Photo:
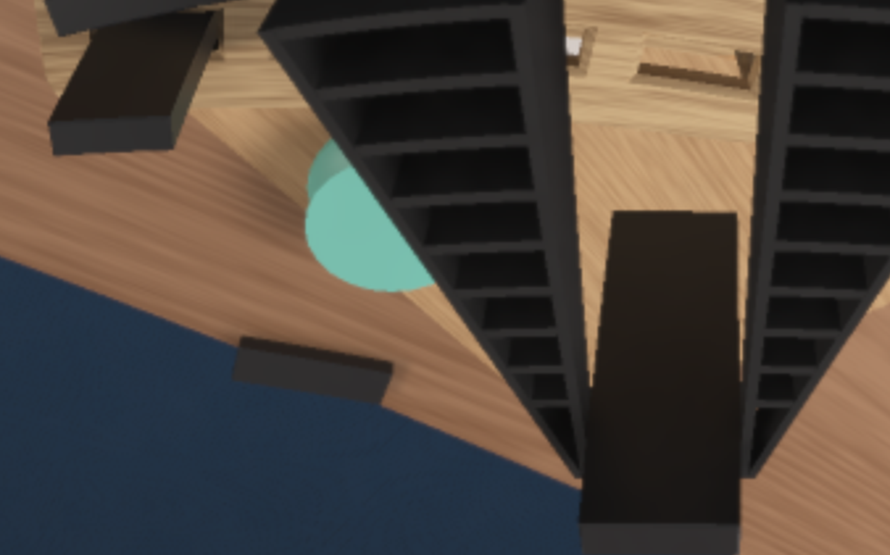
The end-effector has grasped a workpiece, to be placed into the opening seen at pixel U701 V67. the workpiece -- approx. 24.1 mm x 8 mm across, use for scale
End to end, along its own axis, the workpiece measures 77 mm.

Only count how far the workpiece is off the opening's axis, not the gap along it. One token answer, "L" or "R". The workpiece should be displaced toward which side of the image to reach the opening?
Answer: R
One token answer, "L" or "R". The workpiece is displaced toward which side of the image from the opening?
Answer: L
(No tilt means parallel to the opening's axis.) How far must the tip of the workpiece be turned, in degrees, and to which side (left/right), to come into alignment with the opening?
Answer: 7 degrees, left
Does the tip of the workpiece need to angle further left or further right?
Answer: Further left
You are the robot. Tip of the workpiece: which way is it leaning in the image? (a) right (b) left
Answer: a
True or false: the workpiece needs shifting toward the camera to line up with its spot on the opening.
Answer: True
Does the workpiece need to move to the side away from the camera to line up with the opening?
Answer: No
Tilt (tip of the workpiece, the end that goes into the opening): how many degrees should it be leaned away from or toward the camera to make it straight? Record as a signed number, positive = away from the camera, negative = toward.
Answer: -4°
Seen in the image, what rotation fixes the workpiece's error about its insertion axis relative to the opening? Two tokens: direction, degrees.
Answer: clockwise 14
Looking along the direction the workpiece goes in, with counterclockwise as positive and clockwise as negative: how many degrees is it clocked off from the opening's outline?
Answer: 14°
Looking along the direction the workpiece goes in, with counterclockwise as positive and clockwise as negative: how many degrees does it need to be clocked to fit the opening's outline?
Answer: -14°
